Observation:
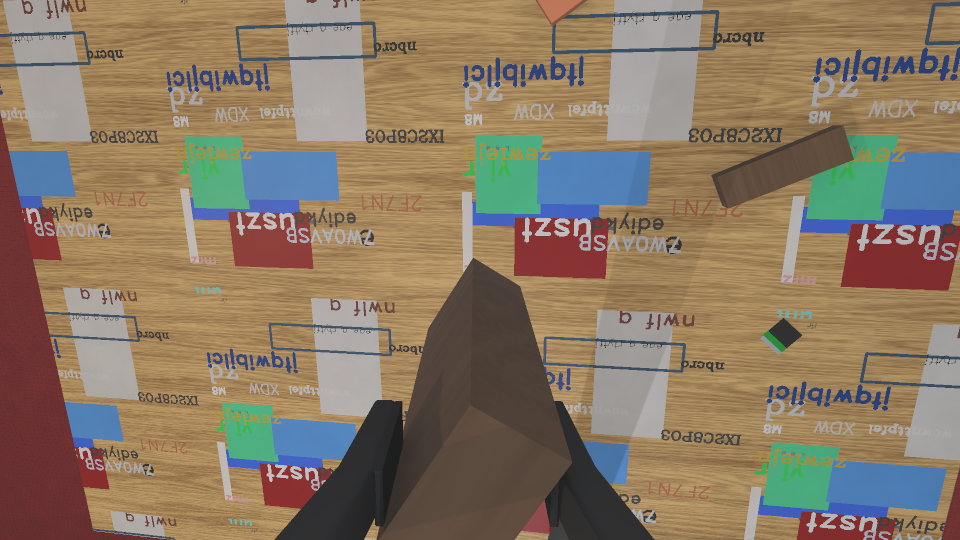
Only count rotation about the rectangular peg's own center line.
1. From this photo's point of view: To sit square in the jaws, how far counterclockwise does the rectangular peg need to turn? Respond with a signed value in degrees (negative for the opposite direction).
31
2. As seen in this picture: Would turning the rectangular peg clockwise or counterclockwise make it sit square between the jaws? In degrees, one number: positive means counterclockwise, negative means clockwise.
31
